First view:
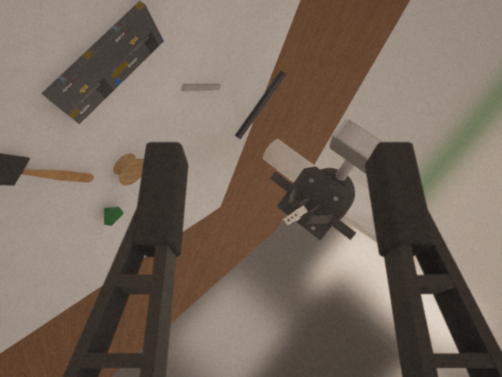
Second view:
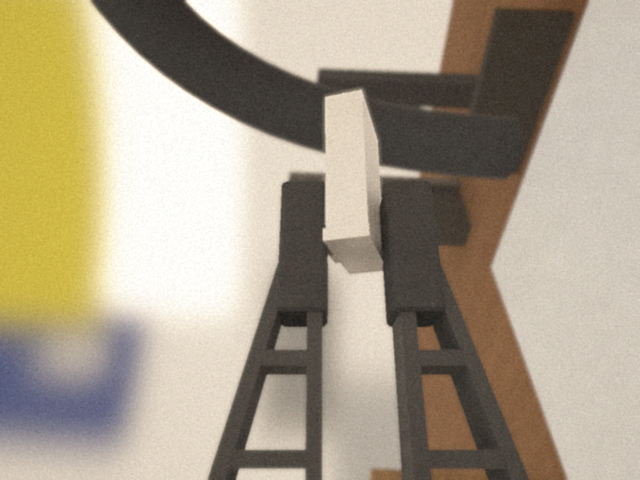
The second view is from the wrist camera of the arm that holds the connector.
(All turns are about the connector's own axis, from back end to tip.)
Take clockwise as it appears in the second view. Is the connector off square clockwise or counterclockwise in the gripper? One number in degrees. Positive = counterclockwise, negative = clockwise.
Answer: 17
